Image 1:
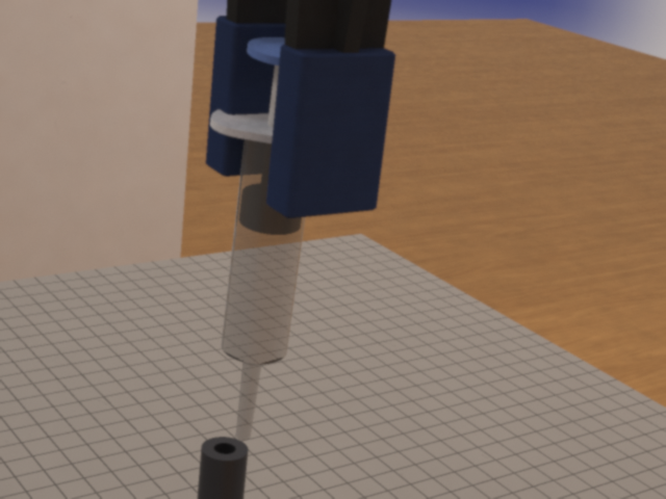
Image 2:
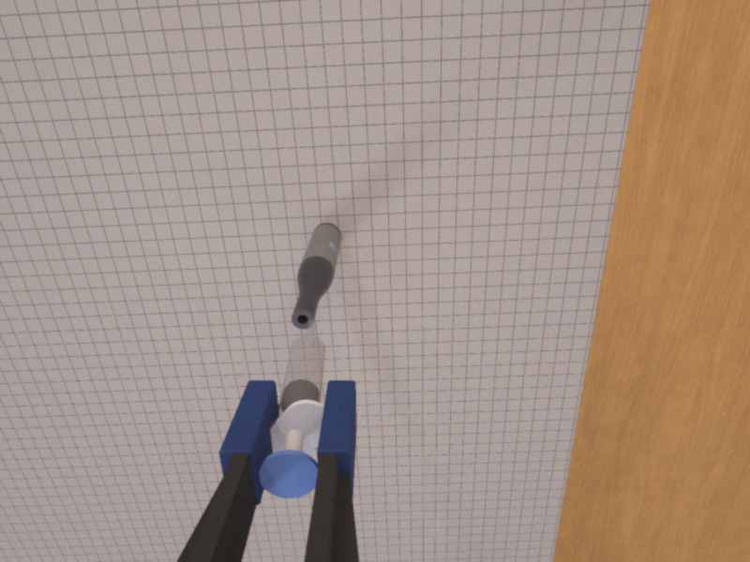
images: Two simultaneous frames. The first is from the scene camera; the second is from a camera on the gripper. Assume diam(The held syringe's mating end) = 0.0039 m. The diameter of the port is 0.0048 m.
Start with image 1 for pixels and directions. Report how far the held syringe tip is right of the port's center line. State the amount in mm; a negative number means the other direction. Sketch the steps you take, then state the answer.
Tip at (243, 436), port at (224, 448)
Gap along the axis ≈ 5.3 mm
Pushed straight in, it lands at (241, 458)
Its miss has a component of 17.0 px right
Scale that way ≈ 4.65 px/mm
Offset = 17.0 / 4.65 = 3.7 mm
=> +3.7
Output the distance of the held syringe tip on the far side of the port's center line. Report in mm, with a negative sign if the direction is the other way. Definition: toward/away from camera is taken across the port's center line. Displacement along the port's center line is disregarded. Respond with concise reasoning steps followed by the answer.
Image 1: tip at (243, 436), port at (224, 448)
Image 2: tip at (312, 322), port at (302, 319)
Let g be the gap along the axis, d the offset away from image 1's camera, and s the offset to the right in image 1
s ≈ 3.7 mm
In image 1 it looks 2.8 mm out along the axis: 0.87 g + 0.5 d = 2.8
In image 2 it looks 4.3 mm across the axis (right is positive): -0.98 d + 0.21 s = 4.3
Solving: g = 5.3 mm, d = -3.6 mm
=> -3.6
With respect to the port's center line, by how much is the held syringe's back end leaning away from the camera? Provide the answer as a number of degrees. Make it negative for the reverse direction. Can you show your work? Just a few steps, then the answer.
Tip at (243, 436)
30 mm back along its center line: (258, 310)
If it were straight, that would be at (255, 307)
The difference has a component of 2.6 px towards the camera
At about 1.94 px/mm, that's 2.6 / 1.94 = 1.3 mm
Its back end leans asin(1.3 / 30) = 2° that way, so its tip points away from the camera
=> -2
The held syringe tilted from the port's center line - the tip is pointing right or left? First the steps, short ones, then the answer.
Tip at (243, 436)
30 mm back along its center line: (258, 310)
If it were straight, that would be at (255, 307)
The difference has a component of 4.0 px right
At about 4.91 px/mm, that's 4.0 / 4.91 = 0.8 mm
Its back end leans asin(0.8 / 30) = 2° that way, so its tip points left
=> Left
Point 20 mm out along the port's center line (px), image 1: (232, 365)
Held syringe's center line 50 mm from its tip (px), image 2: (301, 395)
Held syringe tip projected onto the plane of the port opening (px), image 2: (313, 316)
